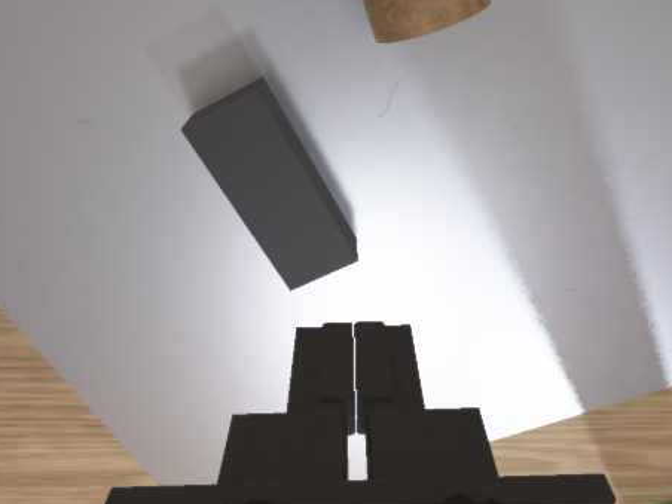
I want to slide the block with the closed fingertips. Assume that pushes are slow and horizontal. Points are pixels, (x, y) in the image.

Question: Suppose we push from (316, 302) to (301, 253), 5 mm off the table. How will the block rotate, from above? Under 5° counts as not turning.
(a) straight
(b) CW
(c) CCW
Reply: a
